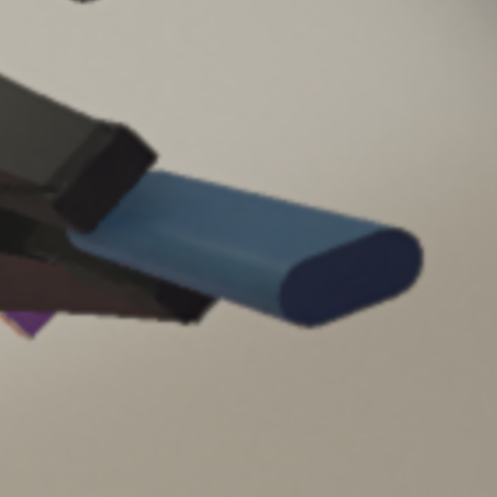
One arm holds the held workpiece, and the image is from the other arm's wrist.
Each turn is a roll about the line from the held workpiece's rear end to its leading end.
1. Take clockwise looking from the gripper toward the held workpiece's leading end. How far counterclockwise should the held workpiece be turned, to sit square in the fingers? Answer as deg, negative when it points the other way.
-29
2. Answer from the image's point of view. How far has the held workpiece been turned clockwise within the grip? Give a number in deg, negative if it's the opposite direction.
29
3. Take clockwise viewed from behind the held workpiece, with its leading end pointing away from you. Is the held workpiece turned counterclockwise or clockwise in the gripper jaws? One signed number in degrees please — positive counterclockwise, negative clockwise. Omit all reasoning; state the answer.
29
